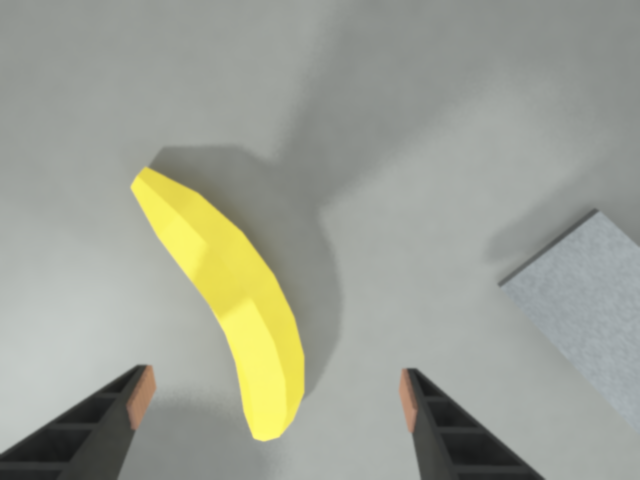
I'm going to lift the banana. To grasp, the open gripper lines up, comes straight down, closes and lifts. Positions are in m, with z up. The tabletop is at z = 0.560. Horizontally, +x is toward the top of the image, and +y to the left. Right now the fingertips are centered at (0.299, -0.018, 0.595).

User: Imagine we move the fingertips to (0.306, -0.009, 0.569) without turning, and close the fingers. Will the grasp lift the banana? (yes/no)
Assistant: yes
